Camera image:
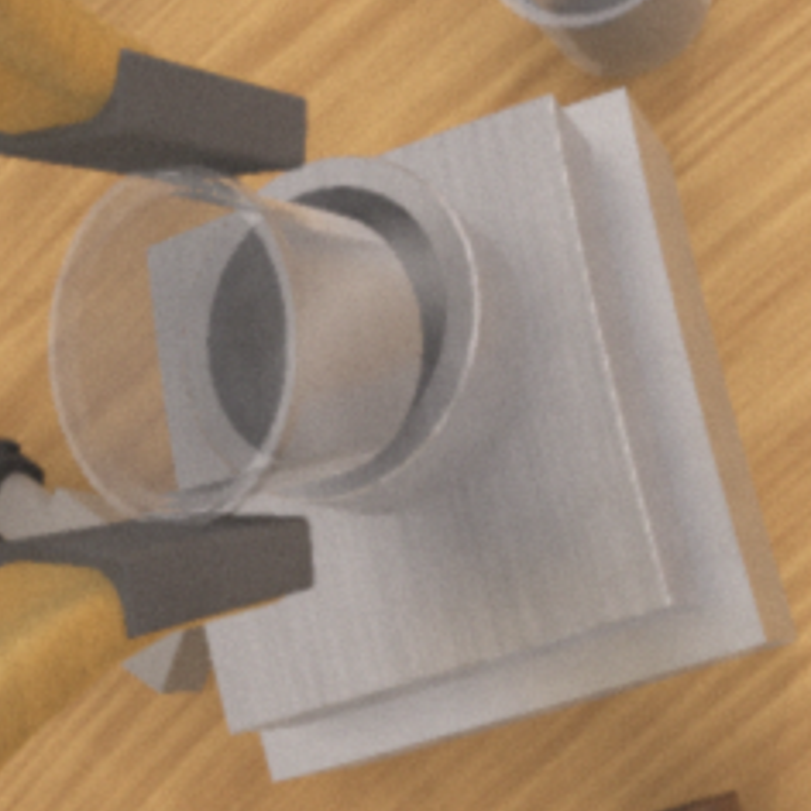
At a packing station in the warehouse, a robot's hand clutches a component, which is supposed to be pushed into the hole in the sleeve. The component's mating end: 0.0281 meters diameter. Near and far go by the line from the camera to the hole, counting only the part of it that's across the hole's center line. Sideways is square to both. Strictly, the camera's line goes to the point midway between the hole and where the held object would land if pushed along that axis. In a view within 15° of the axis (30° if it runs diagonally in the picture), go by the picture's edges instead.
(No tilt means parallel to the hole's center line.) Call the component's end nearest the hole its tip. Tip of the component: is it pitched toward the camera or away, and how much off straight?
Toward, 3°

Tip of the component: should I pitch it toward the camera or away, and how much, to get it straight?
Away, 3°

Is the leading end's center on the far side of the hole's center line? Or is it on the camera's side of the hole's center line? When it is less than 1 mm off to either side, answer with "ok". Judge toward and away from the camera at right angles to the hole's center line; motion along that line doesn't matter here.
Camera's side

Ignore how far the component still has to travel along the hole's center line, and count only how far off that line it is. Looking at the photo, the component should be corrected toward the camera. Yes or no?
No

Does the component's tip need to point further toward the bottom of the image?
Yes

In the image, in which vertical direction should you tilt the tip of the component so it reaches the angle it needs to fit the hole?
Down
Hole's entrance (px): (321, 323)
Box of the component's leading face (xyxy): [225, 214, 421, 474]
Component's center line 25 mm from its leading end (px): (168, 345)
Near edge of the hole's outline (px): (433, 374)
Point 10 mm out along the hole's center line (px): (278, 302)
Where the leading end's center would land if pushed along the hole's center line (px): (332, 351)
